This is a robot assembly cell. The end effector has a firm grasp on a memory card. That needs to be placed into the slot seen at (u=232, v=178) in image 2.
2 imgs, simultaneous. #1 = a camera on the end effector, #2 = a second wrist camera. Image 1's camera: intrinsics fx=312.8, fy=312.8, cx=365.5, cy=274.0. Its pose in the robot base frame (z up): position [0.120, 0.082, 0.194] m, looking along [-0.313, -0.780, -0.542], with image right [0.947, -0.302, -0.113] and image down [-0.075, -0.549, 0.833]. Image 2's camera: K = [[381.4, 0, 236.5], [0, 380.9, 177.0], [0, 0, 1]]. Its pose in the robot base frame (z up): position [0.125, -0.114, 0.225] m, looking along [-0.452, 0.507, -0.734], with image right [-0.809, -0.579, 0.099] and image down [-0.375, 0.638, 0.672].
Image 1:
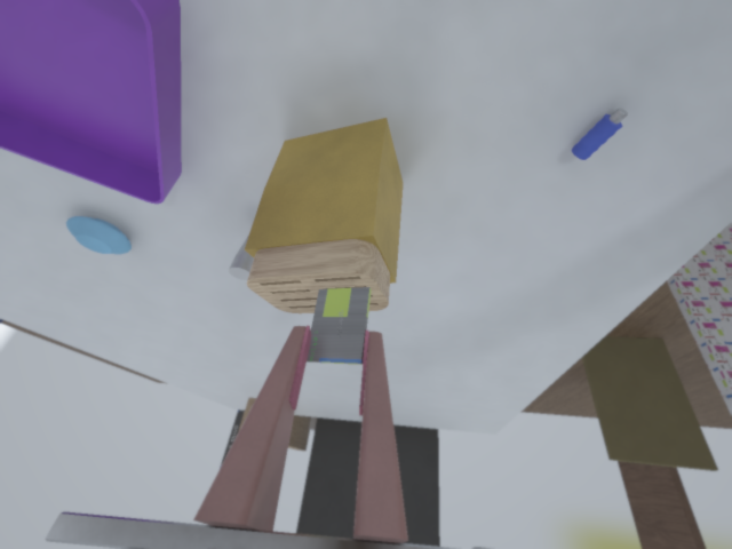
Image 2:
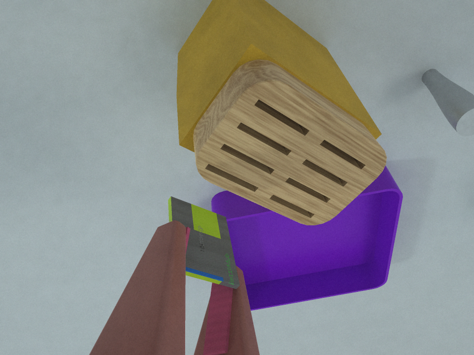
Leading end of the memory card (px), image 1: (344, 289)
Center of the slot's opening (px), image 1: (336, 279)
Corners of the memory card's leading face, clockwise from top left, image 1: (319, 289), (369, 286), (371, 289), (321, 291)
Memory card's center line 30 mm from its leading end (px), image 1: (333, 357)
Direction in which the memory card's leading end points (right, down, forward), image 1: [0.11, -0.88, 0.47]
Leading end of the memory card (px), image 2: (197, 208)
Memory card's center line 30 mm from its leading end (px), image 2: (206, 273)
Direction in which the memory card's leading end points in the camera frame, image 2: [-0.17, -0.63, 0.76]
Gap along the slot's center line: 11.6 mm
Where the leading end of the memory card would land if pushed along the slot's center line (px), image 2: (195, 188)
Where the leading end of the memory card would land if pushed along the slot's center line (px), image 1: (347, 266)
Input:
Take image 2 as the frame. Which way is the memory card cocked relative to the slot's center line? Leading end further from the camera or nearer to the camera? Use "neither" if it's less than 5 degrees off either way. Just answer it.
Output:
neither
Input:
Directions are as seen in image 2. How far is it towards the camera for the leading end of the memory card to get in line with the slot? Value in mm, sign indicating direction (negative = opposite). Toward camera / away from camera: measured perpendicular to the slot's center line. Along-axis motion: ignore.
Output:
2.1
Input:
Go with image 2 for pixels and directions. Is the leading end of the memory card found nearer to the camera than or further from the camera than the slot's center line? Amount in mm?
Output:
Further, 2.1 mm
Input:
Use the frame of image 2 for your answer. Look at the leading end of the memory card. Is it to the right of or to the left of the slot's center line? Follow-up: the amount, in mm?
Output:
Left, 15.0 mm
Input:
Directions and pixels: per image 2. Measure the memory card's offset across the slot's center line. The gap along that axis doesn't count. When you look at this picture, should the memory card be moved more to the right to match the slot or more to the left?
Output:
right
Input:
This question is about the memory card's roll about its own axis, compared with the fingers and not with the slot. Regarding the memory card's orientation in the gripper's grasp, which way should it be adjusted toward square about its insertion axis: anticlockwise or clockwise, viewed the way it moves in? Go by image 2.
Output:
Clockwise
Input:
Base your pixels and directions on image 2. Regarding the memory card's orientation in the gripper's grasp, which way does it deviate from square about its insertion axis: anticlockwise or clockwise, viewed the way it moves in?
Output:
Anticlockwise
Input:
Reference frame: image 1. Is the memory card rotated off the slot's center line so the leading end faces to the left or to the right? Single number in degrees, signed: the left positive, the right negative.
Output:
-1
